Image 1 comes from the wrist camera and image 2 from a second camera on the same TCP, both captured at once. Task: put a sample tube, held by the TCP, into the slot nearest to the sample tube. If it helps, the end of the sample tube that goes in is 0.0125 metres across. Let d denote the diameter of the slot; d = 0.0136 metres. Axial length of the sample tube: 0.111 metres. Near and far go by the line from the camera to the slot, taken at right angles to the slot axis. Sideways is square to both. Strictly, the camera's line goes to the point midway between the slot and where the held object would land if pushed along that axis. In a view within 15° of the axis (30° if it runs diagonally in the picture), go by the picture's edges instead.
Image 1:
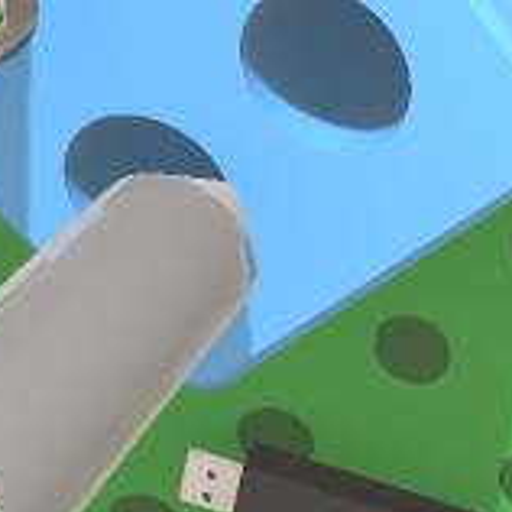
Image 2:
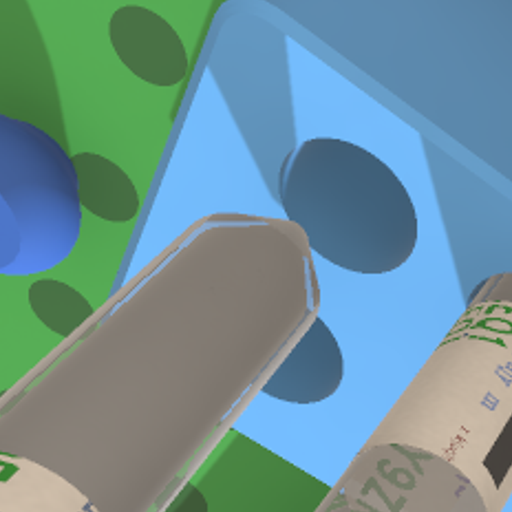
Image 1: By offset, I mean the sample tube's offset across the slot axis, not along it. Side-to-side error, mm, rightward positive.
6.5 mm
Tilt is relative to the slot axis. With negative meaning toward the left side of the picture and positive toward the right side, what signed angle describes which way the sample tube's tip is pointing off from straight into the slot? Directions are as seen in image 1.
+6.2°
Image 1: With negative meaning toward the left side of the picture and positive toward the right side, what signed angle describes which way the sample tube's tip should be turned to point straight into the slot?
-6.2°
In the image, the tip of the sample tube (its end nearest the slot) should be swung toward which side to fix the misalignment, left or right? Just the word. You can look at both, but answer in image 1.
left
